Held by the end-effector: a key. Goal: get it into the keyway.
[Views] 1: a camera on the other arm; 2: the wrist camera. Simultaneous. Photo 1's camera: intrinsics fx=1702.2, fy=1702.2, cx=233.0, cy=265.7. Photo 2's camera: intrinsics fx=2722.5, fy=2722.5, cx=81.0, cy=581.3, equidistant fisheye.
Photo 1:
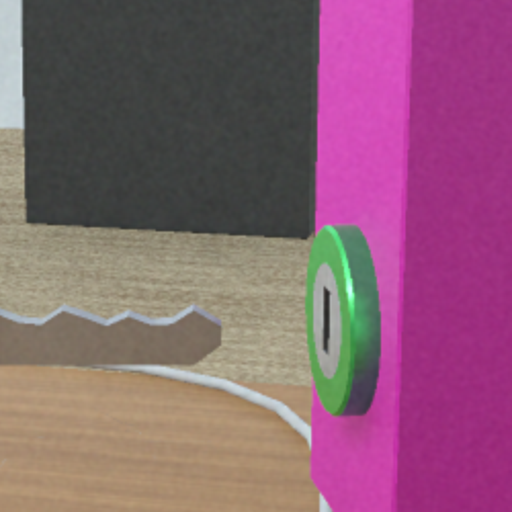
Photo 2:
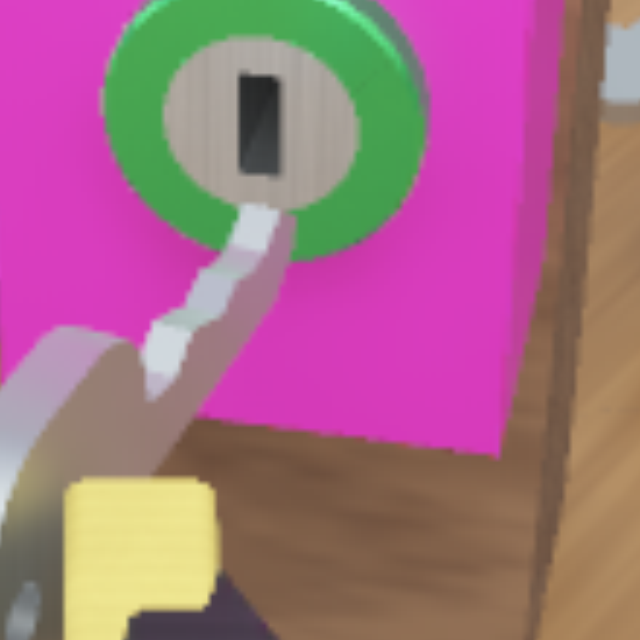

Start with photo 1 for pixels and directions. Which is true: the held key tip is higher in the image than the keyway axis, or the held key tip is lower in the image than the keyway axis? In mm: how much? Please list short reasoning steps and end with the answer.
Tip at (221, 332), keyway at (326, 321)
Gap along the axis ≈ 12.5 mm
Pushed straight in, it lands at (334, 327)
Its miss has a component of 6.9 px toward the bottom of the picture
Scale that way ≈ 9.13 px/mm
Offset = 6.9 / 9.13 = 0.8 mm
So: Lower, 0.8 mm

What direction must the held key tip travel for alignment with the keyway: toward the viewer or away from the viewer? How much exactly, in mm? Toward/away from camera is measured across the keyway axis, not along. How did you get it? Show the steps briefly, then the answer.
Photo 1: tip at (221, 332), keyway at (326, 321)
Photo 2: tip at (277, 224), keyway at (260, 125)
Let g be the gap along the axis, d the offset away from photo 1's camera, and s the offset downward in photo 1
s ≈ 0.8 mm
In photo 1 it looks 11.3 mm out along the axis: 0.97 g + 0.24 d = 11.3
In photo 2 it looks 3.3 mm across the axis (right is positive): -0.82 d + 0.58 s = 3.3
Solving: g = 12.5 mm, d = -3.5 mm
So: Away, 3.5 mm

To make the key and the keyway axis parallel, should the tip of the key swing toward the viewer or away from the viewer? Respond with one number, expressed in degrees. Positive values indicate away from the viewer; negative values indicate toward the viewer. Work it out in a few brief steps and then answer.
If it were straight, the key would be seen about 80° from end-on
It's seen about 89° from end-on
Its tail end leans 89 - 80 = 9° away from the viewer, so its tip points toward the viewer
So: 9

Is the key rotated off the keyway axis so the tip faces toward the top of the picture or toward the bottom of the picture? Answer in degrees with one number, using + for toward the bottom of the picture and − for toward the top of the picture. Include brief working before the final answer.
Tip at (221, 332)
20 mm back along its center line: (34, 332)
If it were straight, that would be at (34, 340)
The difference has a component of 8.8 px toward the top of the picture
At about 9.44 px/mm, that's 8.8 / 9.44 = 0.9 mm
Its tail end leans asin(0.9 / 20) = 3° that way, so its tip points toward the bottom of the picture
So: 3

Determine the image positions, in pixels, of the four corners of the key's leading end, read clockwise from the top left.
(221, 320), (221, 326), (221, 344), (221, 338)

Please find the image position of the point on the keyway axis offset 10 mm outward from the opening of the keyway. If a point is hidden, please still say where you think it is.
(238, 324)

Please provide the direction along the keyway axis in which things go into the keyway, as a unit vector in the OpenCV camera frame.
[0.98, -0.04, 0.19]

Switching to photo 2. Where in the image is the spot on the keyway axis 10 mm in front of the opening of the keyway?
(228, 201)

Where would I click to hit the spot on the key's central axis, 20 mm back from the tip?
(150, 397)

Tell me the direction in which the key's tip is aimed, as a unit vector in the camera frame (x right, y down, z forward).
[0.40, -0.57, 0.72]

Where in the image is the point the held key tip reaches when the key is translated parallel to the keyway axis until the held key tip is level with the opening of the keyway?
(314, 128)
